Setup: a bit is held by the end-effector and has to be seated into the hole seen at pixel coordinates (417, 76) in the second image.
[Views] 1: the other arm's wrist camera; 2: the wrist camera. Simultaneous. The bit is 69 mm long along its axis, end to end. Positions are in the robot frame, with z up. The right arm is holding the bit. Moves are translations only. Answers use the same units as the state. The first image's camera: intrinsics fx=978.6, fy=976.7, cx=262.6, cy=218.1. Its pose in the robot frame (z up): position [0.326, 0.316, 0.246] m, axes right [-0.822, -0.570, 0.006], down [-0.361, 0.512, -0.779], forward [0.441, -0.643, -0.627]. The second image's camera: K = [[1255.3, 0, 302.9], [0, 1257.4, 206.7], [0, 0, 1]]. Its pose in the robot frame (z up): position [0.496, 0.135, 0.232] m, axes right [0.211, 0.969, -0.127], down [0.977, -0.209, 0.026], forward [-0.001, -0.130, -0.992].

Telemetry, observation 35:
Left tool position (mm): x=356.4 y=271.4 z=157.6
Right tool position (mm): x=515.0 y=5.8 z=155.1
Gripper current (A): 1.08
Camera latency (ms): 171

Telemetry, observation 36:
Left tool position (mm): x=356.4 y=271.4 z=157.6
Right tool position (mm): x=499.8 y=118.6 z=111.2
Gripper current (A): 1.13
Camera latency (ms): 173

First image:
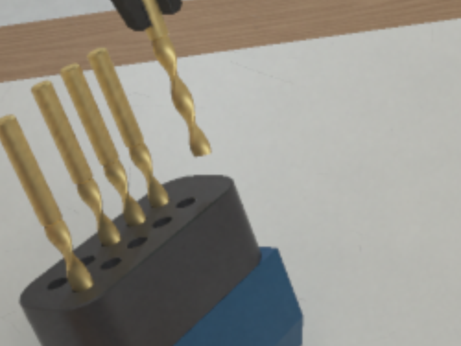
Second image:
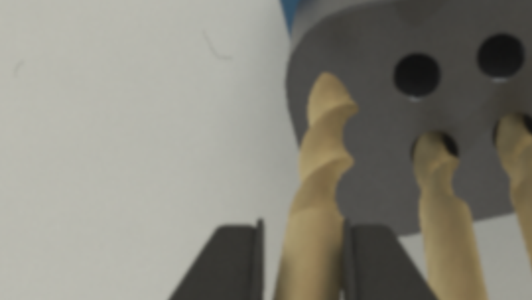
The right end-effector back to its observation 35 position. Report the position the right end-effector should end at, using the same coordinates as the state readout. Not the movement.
x=515.0 y=5.8 z=155.1
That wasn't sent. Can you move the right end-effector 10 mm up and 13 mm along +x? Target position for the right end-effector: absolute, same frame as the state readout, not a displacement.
x=512.8 y=118.6 z=121.2
